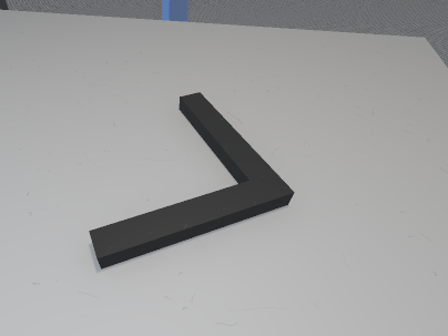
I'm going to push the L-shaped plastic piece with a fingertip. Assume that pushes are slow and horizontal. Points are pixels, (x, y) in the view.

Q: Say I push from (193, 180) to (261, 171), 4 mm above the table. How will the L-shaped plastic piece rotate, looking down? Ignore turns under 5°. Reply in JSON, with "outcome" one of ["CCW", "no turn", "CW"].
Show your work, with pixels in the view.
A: In the view, it goes mostly right.
The center of mass is at (208, 173).
The push's line passes through the center of mass.
Pushing right, through the center of mass, slides it with almost no turn.
Answer: {"outcome": "no turn"}
